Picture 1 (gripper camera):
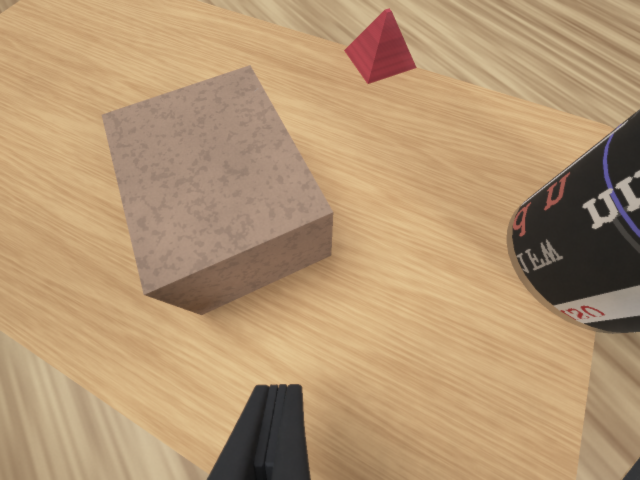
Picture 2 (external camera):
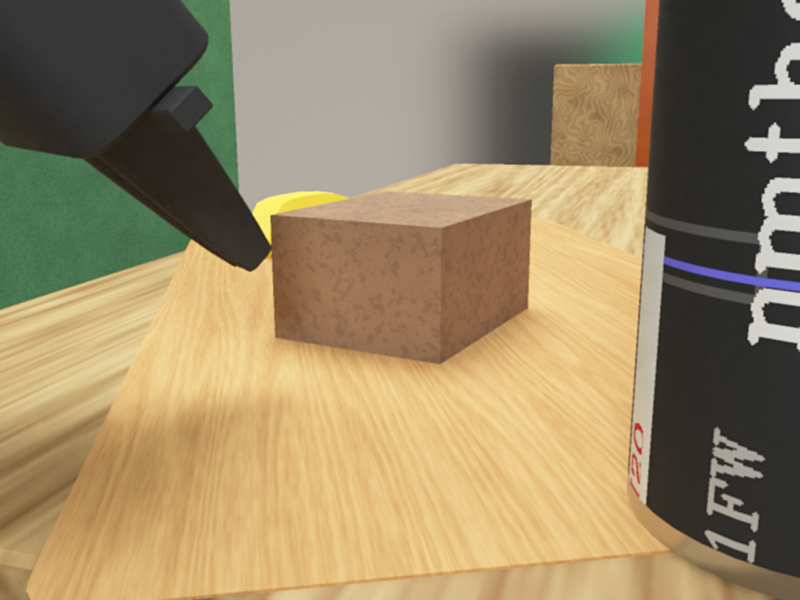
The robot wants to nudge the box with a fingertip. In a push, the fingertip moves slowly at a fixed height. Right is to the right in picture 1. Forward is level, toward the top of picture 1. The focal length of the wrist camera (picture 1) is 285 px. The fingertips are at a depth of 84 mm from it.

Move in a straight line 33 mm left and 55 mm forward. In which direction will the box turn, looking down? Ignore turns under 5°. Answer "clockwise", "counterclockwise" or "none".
clockwise

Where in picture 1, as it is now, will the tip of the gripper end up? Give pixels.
(198, 226)

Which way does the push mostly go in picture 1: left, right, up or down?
up
